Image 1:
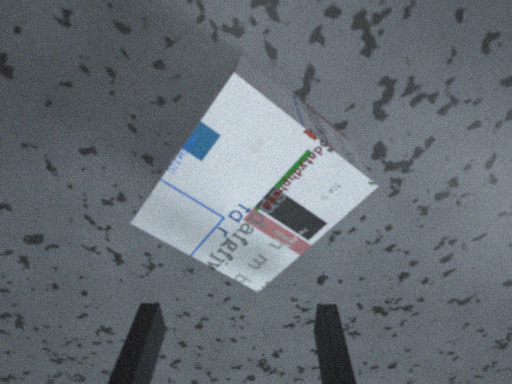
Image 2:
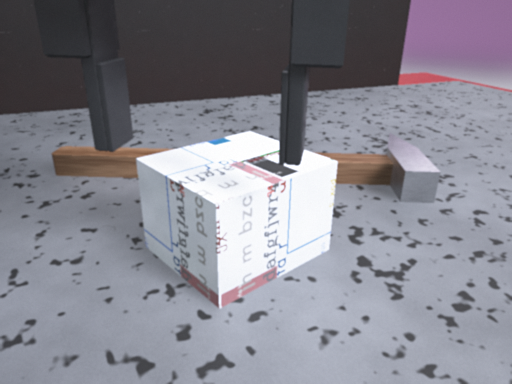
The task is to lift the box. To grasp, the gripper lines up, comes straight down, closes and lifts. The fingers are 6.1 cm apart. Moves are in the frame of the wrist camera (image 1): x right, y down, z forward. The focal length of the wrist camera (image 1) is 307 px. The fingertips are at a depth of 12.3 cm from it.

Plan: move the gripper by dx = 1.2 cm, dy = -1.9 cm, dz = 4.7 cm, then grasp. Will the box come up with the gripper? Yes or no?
No

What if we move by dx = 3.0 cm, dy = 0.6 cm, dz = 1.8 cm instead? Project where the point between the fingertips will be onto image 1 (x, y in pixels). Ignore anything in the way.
(306, 314)

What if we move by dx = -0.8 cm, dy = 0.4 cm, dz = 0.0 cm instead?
(217, 325)

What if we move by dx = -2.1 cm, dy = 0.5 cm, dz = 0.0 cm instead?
(186, 329)

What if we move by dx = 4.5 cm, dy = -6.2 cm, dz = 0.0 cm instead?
(351, 160)

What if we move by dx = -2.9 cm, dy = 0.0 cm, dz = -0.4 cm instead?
(163, 320)
